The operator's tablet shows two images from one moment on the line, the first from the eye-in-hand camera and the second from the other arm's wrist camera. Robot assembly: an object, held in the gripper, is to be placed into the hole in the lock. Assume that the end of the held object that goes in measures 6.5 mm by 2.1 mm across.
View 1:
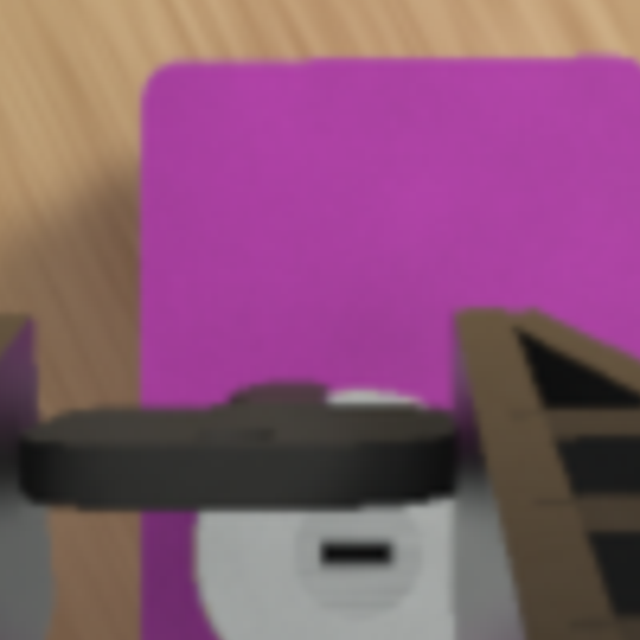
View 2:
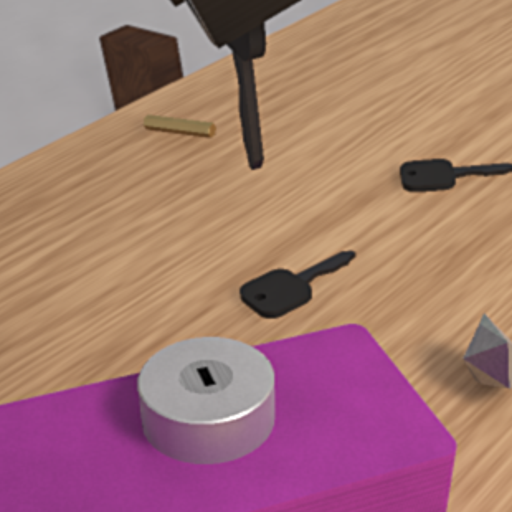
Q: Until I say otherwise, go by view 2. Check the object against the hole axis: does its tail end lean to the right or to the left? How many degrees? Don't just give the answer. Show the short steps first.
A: Tip at [255, 167]
20 mm back along its center line: [244, 74]
If it were straight, that would be at [253, 72]
The difference has a component of 9.7 px to the left
At about 5.18 px/mm, that's 9.7 / 5.18 = 1.9 mm
Its tail end leans asin(1.9 / 20) = 5° that way, so its tip points to the right
=> left, 5°

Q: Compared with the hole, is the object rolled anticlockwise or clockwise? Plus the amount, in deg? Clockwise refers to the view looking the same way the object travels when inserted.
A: 0°

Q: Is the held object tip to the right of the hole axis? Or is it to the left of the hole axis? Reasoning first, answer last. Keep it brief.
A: Tip at [255, 167], hole at [206, 376]
Gap along the axis ≈ 47.7 mm
Pushed straight in, it lands at [258, 350]
Its miss has a component of 53.3 px to the right
Scale that way ≈ 4.28 px/mm
Offset = 53.3 / 4.28 = 12.5 mm
=> right

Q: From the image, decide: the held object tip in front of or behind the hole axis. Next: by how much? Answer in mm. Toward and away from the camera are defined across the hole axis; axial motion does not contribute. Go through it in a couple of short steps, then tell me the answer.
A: Tip at [255, 167], hole at [206, 376]
Gap along the axis ≈ 47.7 mm
Pushed straight in, it lands at [258, 350]
Its miss has a component of 23.7 px away from the viewer
Scale that way ≈ 2.65 px/mm
Offset = 23.7 / 2.65 = 8.9 mm
=> behind, 8.9 mm
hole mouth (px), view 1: [358, 553]
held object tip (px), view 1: [283, 395]
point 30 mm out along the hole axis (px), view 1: [355, 580]
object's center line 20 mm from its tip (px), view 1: [265, 423]
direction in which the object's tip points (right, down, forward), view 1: [0.06, 0.09, 0.99]
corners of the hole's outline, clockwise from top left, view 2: [196, 369], [207, 366], [216, 384], [205, 387]
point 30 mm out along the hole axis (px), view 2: [199, 265]
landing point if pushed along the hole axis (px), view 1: [307, 402]
